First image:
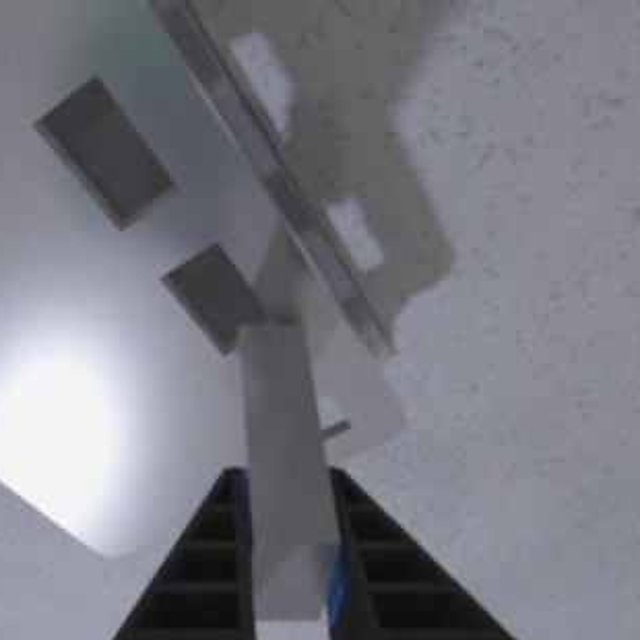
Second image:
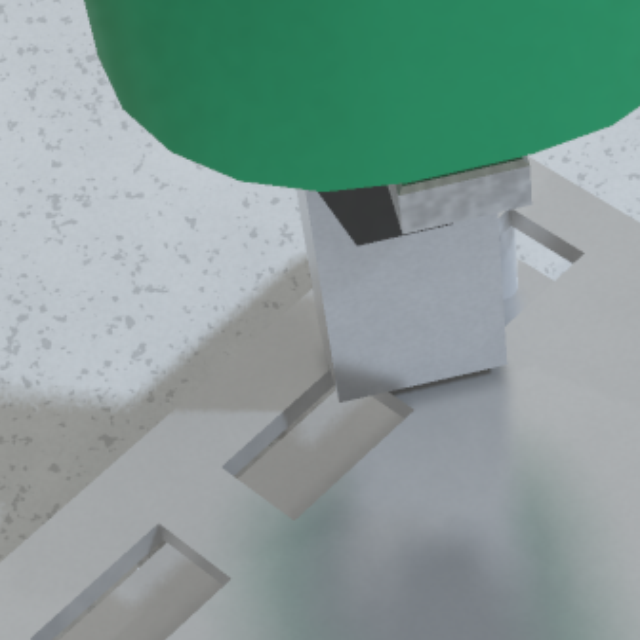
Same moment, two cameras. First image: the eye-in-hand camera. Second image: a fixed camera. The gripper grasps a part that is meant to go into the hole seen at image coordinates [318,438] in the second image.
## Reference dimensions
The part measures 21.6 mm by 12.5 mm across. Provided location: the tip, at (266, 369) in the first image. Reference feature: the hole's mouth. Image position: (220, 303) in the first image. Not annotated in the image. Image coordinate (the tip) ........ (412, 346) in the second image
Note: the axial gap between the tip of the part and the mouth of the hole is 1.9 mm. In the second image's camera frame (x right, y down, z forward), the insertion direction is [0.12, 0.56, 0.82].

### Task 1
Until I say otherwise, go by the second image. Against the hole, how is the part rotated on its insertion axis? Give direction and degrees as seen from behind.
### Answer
Clockwise 35°

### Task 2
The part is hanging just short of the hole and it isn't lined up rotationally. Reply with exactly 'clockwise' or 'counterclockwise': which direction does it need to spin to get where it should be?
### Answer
counterclockwise

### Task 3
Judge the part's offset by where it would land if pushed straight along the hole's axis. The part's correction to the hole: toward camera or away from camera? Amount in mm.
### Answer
Toward camera, 10.9 mm.

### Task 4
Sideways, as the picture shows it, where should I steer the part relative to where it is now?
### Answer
Further left

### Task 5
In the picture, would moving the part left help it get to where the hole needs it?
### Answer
Yes
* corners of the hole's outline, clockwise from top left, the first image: (158, 278), (217, 241), (279, 326), (223, 356)
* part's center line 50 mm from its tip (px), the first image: (288, 579)
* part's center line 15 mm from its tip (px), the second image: (403, 269)
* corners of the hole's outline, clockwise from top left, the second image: (221, 467), (340, 359), (414, 409), (294, 521)
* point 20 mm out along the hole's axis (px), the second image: (300, 338)
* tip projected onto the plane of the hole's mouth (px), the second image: (413, 355)
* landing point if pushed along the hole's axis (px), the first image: (265, 363)

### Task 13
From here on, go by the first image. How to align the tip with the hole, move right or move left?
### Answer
left

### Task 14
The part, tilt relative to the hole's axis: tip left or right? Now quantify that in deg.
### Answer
0°
